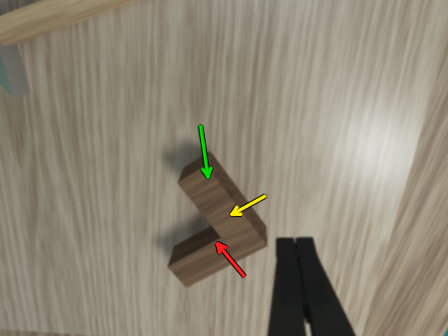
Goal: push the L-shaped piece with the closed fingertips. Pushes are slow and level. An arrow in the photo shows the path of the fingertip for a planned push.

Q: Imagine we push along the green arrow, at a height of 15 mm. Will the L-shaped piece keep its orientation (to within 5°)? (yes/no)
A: yes
